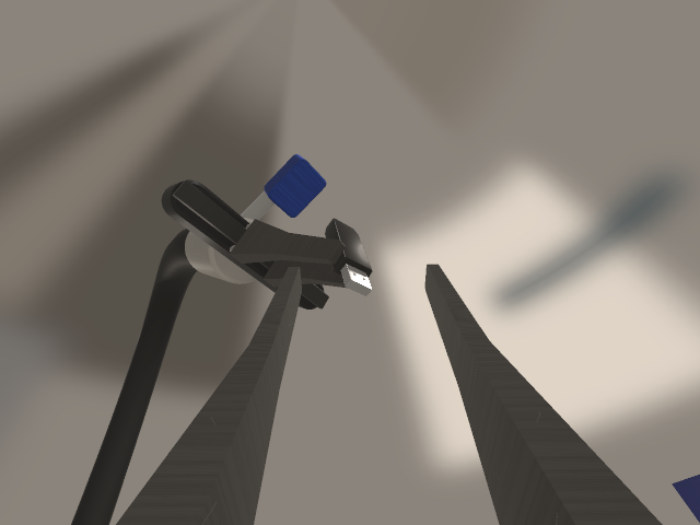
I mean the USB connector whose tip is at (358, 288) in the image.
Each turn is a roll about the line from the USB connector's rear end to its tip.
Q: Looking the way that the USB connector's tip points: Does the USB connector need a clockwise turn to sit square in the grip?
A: No
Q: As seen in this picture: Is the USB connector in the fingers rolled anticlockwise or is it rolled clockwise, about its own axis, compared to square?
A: Anticlockwise
